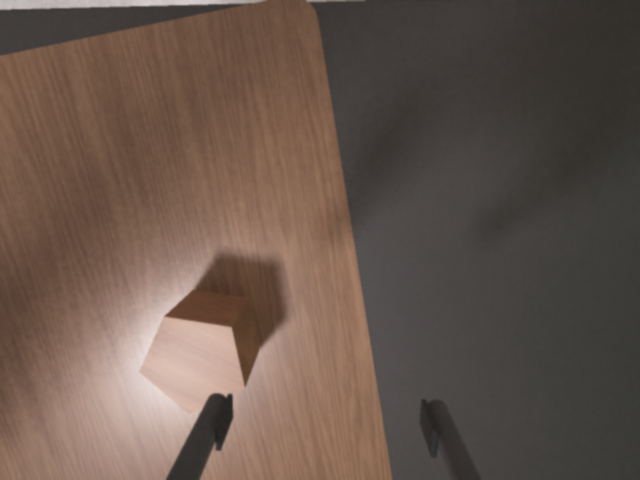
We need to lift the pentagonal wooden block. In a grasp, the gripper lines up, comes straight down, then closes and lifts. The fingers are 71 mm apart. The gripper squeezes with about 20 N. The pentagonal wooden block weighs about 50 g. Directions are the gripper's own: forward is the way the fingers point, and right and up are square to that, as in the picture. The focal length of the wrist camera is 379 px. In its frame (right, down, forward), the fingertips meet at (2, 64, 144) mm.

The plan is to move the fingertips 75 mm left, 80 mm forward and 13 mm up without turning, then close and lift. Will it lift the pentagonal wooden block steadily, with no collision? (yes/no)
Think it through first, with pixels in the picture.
Open fingertips: (140, 295) and (260, 298)
Their height above the table: 8 mm
Way in: clear.
The fingers overlap it by 33 mm from their tips.
Width at the pads: 35 mm
Once gripped, the pads press on it about 20° from head-on.
Weight: about 50 g
Center of mass: (206, 345), 23 mm horizontally from the middle of where it's gripped
The pads can hold that.
Answer: yes
